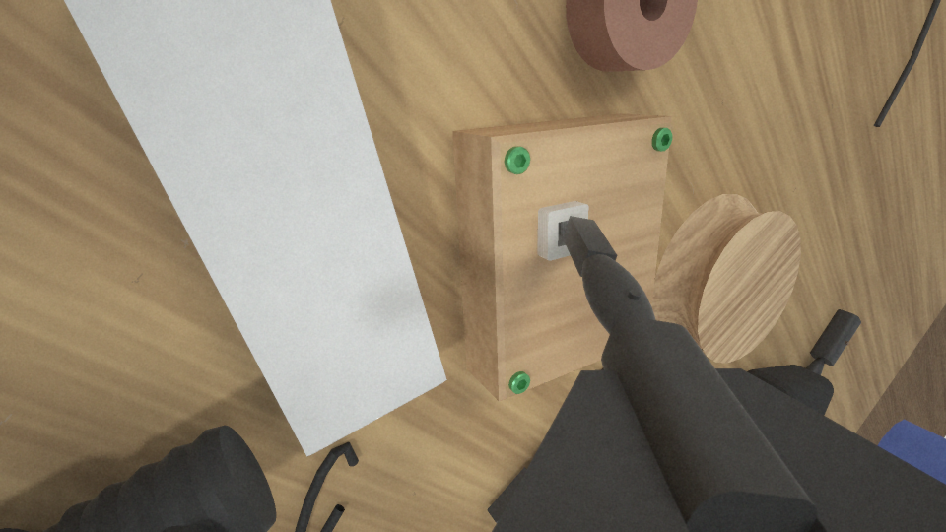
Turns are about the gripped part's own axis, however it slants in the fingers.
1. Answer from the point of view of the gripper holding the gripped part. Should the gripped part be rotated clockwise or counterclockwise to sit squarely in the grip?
counterclockwise
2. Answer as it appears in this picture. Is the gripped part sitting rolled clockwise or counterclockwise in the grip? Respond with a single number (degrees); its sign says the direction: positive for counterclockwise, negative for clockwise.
-11.1
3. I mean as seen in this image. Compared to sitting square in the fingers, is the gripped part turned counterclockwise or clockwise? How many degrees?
clockwise, 11.1 deg
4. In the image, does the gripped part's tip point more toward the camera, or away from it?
away
